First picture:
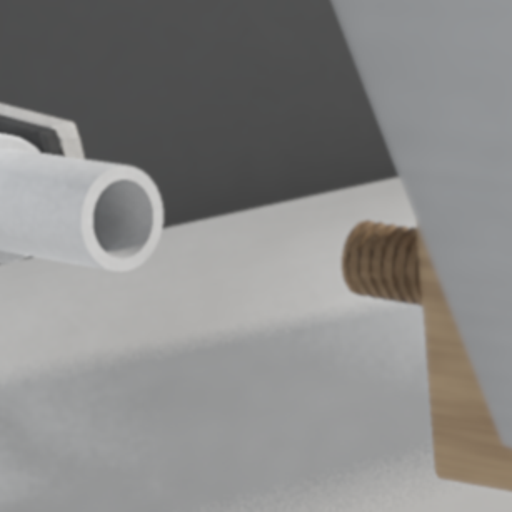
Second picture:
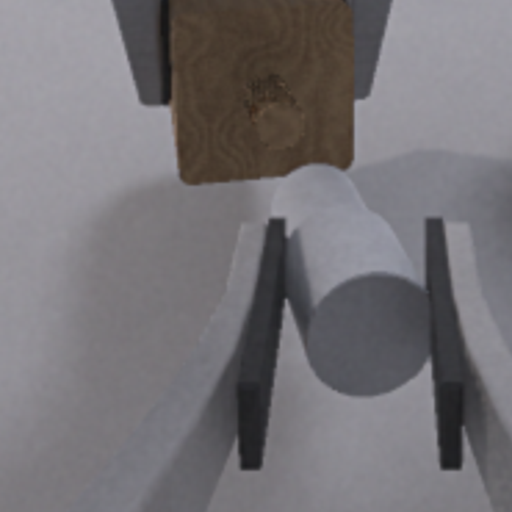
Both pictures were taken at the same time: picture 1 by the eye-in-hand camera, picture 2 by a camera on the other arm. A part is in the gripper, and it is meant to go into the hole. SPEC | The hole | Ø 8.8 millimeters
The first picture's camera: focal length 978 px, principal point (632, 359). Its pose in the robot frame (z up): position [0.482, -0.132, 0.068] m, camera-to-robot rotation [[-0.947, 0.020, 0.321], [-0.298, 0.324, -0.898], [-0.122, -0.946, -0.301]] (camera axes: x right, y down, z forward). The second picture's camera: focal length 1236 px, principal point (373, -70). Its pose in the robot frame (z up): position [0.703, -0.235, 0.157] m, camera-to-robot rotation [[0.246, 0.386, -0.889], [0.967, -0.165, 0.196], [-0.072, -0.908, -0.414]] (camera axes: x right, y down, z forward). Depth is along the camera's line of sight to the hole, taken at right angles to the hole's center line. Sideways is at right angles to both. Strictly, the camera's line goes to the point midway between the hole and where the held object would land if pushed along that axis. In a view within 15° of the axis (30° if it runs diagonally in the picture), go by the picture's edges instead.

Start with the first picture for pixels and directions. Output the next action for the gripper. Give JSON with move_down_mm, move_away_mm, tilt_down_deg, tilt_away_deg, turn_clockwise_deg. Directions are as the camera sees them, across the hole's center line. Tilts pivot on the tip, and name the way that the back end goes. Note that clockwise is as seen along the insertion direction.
{"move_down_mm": 0.0, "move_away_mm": 0.1, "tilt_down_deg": 0, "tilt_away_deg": 0, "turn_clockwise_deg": 0}
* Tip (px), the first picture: (360, 257)
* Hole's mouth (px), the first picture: (124, 219)
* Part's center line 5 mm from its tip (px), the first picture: (404, 264)
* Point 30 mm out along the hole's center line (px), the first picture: (363, 258)
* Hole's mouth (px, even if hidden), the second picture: (314, 205)
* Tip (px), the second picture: (280, 126)
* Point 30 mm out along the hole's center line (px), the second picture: (279, 126)
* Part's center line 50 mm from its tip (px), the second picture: (240, 36)
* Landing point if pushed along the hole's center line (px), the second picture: (315, 204)
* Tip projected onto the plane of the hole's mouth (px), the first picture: (123, 218)
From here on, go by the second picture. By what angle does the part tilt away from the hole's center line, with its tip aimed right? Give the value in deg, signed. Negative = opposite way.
0
